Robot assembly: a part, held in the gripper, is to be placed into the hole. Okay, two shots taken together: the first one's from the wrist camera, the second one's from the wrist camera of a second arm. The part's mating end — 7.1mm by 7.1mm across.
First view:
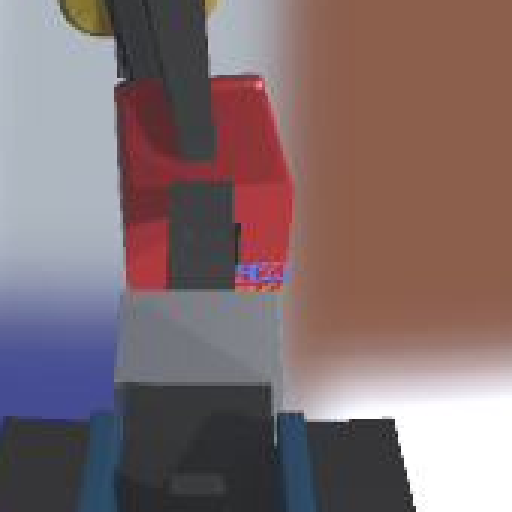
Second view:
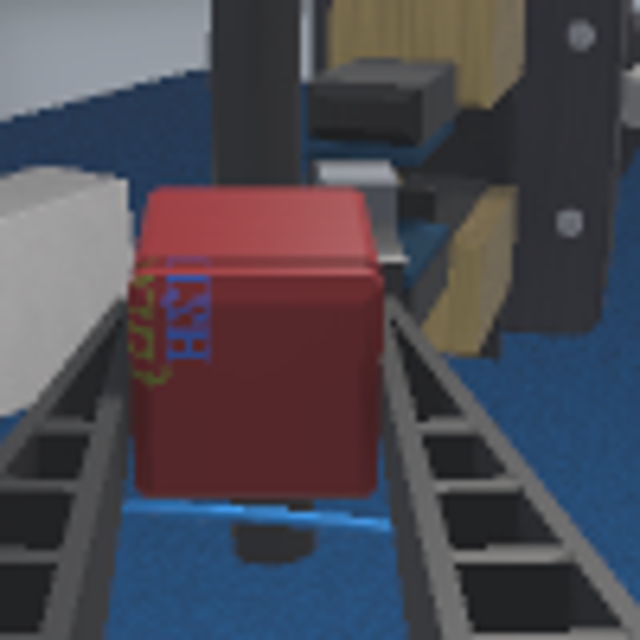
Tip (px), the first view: (201, 200)
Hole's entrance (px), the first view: (208, 247)
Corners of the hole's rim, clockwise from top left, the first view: (176, 227), (240, 223), (238, 266), (177, 270)
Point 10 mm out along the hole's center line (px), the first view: (218, 307)
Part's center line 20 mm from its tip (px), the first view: (200, 334)
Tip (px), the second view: (368, 291)
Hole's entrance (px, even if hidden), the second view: (255, 290)
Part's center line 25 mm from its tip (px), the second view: (353, 236)
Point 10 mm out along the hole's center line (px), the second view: (255, 253)
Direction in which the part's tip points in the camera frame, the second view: [-0.01, 0.23, -0.97]
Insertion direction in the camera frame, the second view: [0.00, 0.35, -0.94]
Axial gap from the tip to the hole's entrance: 3.0 mm
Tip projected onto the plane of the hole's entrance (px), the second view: (370, 303)
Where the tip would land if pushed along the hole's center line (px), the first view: (198, 183)
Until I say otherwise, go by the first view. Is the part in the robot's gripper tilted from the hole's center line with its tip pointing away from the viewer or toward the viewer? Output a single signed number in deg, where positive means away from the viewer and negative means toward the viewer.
1
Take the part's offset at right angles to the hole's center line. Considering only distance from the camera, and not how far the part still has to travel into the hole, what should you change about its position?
Move it farther from the camera
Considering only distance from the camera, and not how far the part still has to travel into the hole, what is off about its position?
It is too close to the camera
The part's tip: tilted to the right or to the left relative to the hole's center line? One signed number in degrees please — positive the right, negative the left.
7
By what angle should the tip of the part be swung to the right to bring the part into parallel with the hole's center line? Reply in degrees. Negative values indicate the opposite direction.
-7
